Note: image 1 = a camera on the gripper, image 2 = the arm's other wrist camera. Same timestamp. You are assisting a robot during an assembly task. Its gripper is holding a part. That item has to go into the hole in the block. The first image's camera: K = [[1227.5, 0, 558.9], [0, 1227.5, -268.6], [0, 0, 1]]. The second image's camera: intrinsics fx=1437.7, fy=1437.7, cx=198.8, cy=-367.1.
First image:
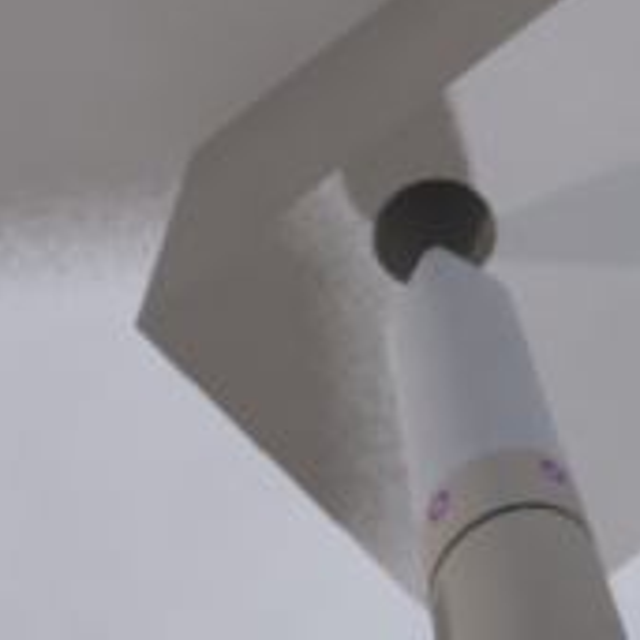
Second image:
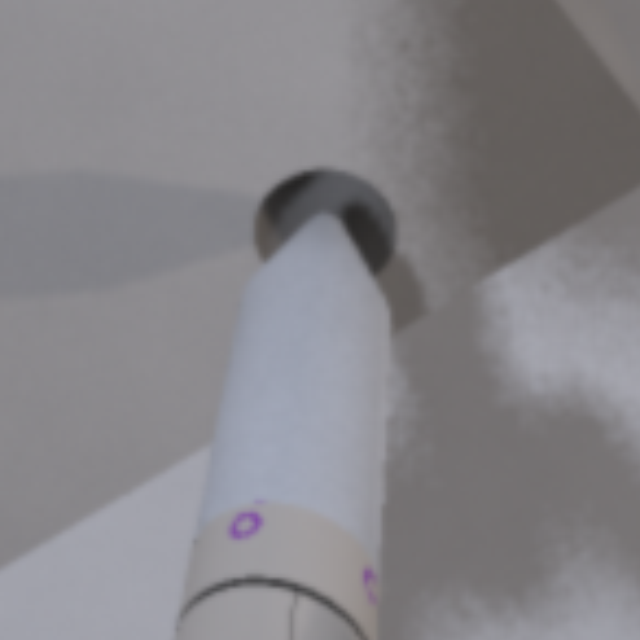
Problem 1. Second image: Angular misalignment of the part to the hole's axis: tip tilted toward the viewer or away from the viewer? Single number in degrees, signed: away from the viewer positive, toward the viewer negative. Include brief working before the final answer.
If it were straight, the part would be seen about 36° from end-on
It's seen about 38° from end-on
Its tail end leans 38 - 36 = 2° away from the viewer, so its tip points toward the viewer
Answer: -2
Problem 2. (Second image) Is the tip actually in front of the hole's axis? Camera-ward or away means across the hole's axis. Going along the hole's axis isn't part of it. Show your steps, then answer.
The second image: tip at [325, 228], hole at [325, 232]
The first image: tip at [436, 261], hole at [434, 234]
Let g be the gap along the axis, d the offset away from the second image's camera, and s the offset to the right in the second image
s ≈ 0.1 mm
In the second image it looks -0.4 mm out along the axis: 0.59 g + 0.81 d = -0.4
In the first image it looks 2.9 mm out along the axis: 0.55 g - 0.83 d + 0.06 s = 2.9
Solving: g = 2.2 mm, d = -2.1 mm
Answer: yes
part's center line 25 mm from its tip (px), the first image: [472, 407]
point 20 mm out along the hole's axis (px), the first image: [438, 350]
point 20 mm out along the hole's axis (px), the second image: [334, 377]
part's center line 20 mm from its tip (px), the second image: [307, 379]
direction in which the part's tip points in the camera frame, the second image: [0.16, -0.26, 0.95]
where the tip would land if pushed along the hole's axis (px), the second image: [324, 214]
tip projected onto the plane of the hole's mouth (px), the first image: [435, 250]
